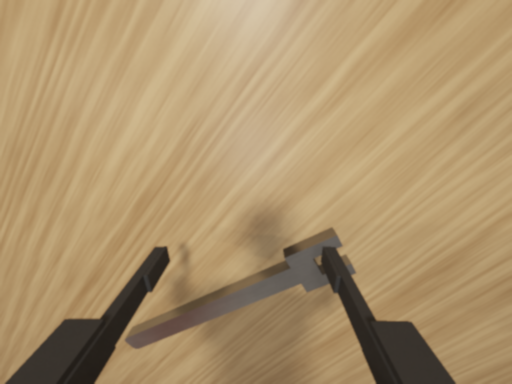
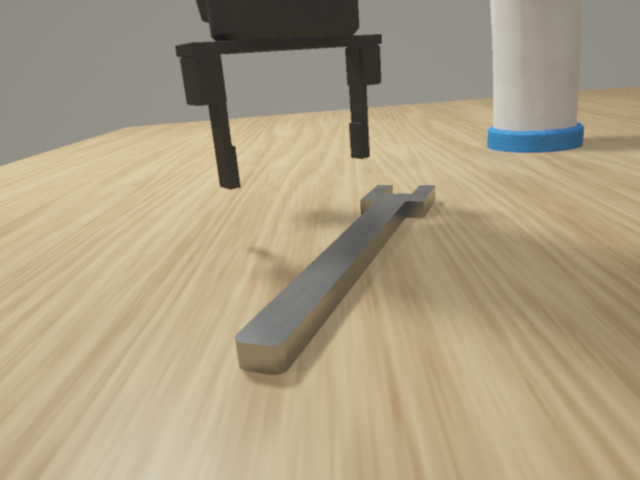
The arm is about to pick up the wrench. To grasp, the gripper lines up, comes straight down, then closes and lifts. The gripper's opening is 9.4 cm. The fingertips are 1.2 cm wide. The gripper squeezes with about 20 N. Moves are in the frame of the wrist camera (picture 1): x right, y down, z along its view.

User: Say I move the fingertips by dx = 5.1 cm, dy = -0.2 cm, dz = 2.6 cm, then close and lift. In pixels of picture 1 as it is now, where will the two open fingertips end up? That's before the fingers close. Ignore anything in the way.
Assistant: [252, 239] and [378, 239]

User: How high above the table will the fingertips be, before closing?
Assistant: 0.6 cm

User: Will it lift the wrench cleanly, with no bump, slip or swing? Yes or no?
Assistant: No
